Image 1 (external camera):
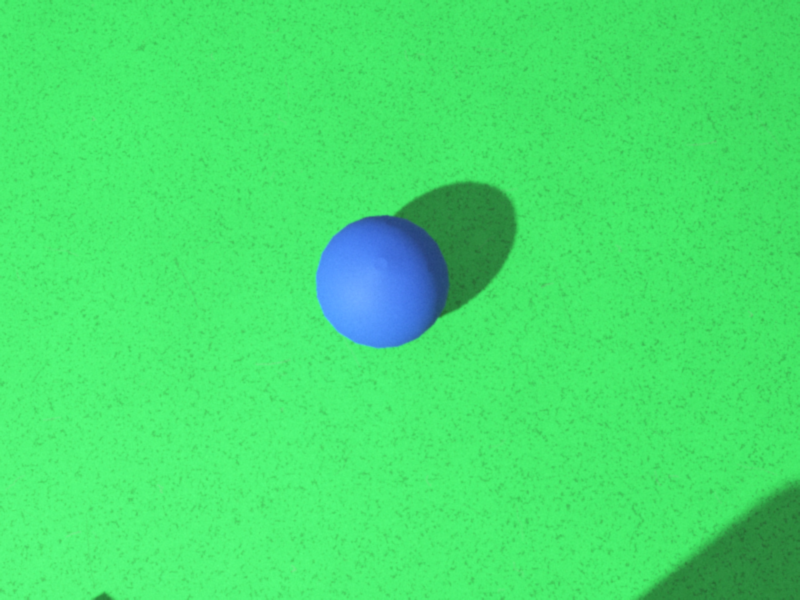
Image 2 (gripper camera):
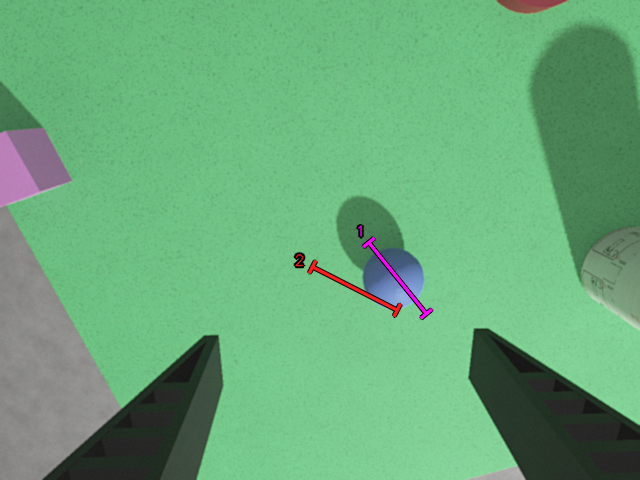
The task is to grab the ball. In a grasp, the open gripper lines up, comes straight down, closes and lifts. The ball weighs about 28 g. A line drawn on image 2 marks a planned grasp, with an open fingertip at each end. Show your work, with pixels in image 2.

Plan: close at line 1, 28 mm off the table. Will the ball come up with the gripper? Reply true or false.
Open fingertips: (368, 242) and (426, 313)
Way in: clear.
The fingers overlap it by 17 mm from their tips.
Width at the pads: 42 mm
Once gripped, the pads press on it about 10° from head-on.
Weight: about 28 g
Center of mass: (392, 278), 3 mm horizontally from the middle of where it's gripped
The pads can hold that.
Answer: true
